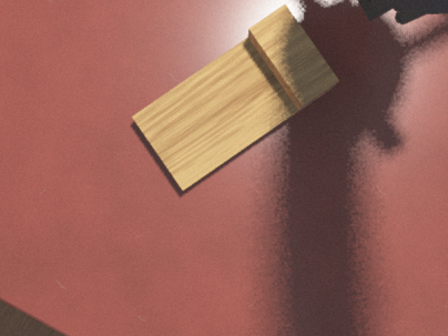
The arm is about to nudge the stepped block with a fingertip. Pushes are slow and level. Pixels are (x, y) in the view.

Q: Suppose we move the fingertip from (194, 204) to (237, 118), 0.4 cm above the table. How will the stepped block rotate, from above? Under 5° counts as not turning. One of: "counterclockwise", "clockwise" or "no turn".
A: clockwise
